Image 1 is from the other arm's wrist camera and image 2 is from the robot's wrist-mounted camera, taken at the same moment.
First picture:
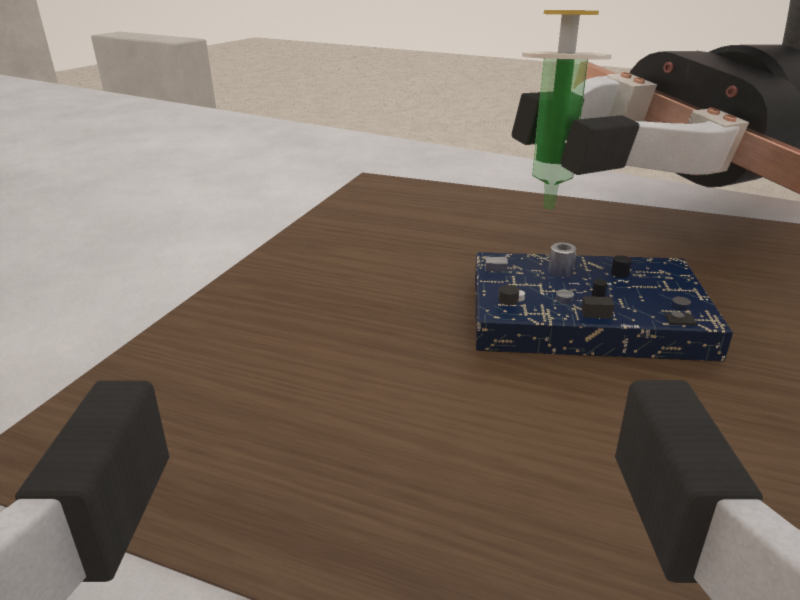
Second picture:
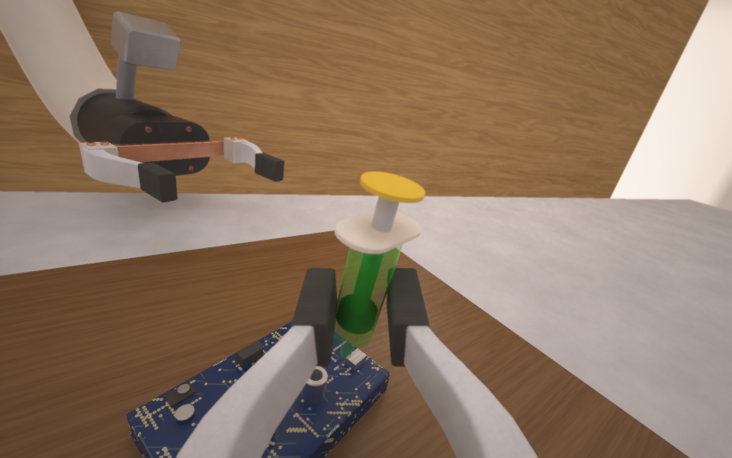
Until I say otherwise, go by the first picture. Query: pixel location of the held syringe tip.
(549, 207)
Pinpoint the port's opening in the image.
(563, 247)
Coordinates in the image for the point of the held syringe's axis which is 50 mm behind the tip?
(563, 82)
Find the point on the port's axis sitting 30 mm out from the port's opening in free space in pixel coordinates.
(572, 178)
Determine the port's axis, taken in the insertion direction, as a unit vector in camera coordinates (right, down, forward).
[0.01, 0.87, 0.49]
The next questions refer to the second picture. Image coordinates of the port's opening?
(315, 374)
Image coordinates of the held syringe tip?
(345, 354)
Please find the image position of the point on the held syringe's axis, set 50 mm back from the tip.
(373, 254)
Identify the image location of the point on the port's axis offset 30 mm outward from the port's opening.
(323, 319)
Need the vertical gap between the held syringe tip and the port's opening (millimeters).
14.0 mm
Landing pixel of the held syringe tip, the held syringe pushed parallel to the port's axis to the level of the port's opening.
(341, 378)
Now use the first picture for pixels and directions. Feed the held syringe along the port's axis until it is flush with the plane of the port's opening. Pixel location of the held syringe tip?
(545, 238)
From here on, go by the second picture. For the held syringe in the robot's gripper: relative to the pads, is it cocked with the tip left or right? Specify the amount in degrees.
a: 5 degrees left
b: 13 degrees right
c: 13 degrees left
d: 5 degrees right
c
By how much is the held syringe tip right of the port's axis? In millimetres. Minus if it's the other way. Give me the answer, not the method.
+11.0
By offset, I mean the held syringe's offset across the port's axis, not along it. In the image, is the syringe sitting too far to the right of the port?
Yes
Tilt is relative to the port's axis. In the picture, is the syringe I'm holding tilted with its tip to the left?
Yes
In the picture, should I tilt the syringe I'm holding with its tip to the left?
No
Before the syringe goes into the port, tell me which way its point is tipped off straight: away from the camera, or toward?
Away
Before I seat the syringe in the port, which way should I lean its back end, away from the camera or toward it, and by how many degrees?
Away from the camera, by 4 degrees.
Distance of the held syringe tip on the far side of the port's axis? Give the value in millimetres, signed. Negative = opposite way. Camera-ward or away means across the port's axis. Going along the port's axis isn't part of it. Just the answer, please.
-0.1
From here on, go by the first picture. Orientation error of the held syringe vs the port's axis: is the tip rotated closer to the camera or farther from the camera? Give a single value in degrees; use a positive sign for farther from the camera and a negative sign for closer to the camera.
-5
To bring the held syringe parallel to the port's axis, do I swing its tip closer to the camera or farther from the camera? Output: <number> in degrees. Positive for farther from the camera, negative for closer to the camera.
+5
